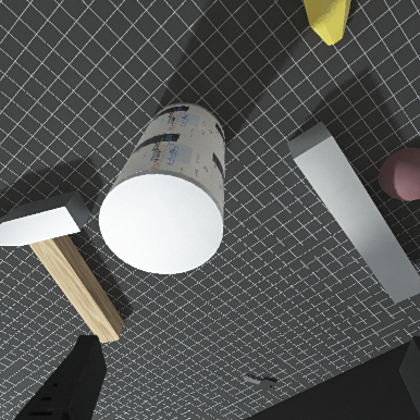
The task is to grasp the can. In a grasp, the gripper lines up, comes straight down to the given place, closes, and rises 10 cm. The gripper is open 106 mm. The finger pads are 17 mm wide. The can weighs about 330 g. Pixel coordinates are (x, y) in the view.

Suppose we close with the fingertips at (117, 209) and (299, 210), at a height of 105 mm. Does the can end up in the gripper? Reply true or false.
false
